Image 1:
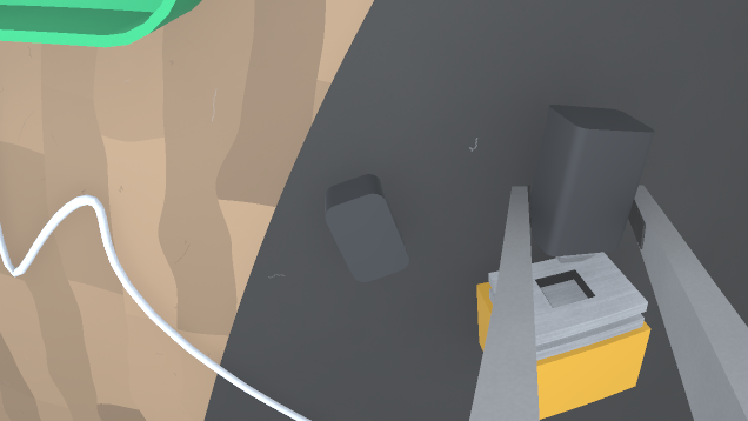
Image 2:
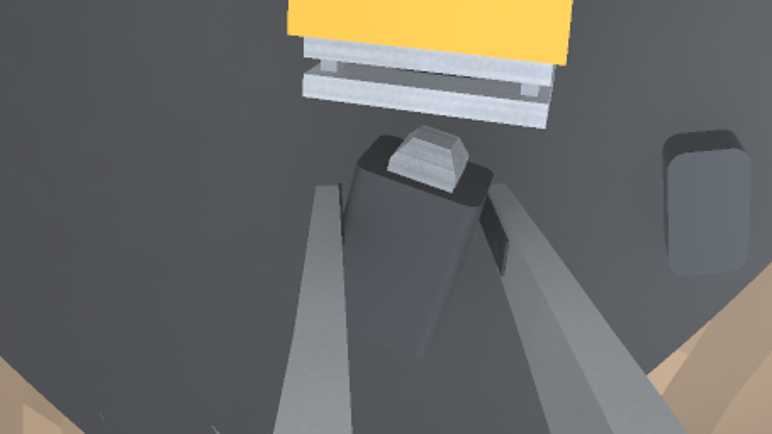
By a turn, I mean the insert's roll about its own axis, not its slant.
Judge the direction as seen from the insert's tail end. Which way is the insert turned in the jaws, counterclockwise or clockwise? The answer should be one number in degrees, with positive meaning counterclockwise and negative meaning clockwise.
22
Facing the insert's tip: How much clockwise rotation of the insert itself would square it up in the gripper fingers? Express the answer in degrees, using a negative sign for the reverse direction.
-22
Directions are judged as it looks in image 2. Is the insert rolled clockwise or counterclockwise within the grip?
Clockwise
